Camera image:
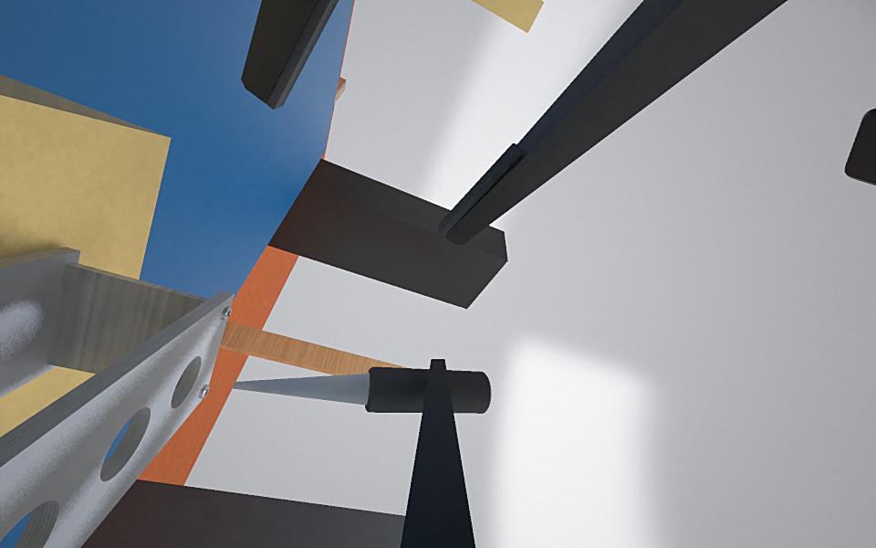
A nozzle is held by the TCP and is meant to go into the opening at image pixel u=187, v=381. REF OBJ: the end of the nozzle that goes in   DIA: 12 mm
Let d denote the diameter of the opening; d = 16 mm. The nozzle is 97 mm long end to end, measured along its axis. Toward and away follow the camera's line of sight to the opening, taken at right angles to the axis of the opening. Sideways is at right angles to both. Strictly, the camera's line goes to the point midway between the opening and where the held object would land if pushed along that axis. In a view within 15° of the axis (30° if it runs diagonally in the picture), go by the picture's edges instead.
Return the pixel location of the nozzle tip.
(233, 385)

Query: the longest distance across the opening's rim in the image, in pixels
59

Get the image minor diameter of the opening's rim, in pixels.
15

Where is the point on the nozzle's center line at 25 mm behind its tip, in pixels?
(308, 387)

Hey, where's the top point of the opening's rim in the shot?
(199, 356)

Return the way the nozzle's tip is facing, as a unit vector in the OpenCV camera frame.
[-0.96, -0.12, -0.27]

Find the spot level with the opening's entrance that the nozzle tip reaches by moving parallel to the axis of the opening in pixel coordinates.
(200, 378)

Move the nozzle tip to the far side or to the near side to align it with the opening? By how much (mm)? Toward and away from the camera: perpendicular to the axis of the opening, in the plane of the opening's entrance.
13 mm to the near side

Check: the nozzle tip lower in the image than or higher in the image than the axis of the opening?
Higher

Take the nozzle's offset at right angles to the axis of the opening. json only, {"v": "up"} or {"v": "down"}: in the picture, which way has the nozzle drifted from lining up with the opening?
{"v": "up"}

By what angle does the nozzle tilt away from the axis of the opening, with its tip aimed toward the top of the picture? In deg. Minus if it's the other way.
-11

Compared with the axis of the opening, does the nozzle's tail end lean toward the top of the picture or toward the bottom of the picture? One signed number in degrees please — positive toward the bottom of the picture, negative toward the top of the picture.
-11

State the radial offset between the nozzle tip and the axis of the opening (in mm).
13
